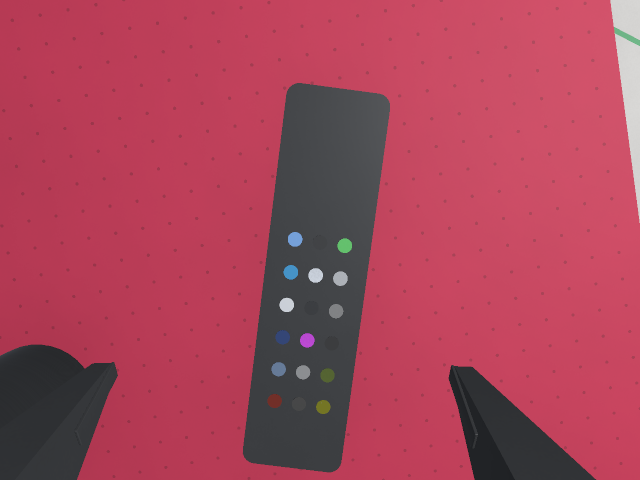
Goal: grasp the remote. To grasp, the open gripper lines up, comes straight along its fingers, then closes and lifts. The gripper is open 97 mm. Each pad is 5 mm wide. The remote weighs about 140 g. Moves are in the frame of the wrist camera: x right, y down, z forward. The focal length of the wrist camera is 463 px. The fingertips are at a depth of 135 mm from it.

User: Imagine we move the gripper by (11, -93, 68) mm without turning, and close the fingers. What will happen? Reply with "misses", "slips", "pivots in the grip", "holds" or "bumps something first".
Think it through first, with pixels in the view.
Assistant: Open fingertips: (210, 113) and (431, 116)
Their height above the table: 34 mm
Way in: clear.
Between the pads: nothing. They close 15 mm short of it.
Answer: misses
